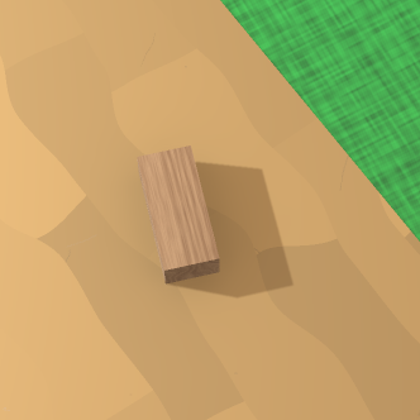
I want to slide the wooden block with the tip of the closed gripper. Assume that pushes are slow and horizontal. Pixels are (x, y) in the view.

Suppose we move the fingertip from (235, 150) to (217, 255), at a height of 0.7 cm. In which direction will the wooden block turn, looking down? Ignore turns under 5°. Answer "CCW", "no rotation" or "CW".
CW

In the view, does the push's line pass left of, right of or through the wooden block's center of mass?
Right of it

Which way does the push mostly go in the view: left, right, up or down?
down
